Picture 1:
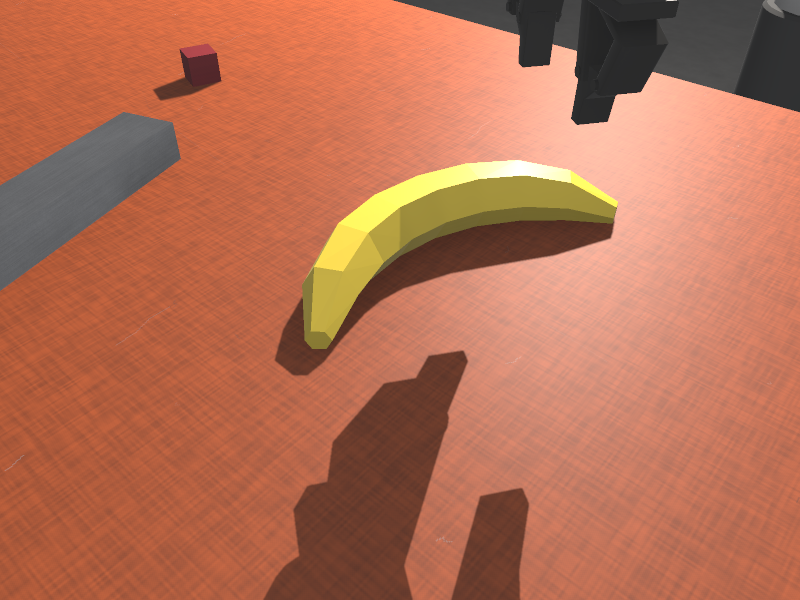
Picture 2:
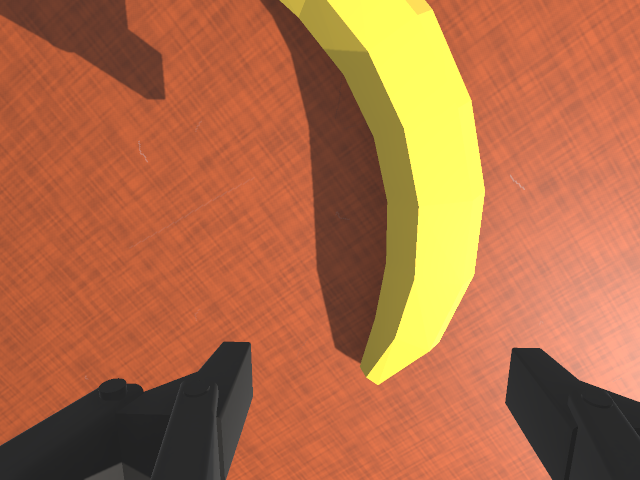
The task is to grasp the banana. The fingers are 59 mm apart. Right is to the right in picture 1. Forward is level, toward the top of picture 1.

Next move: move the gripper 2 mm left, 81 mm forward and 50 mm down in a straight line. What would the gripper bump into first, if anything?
Nothing
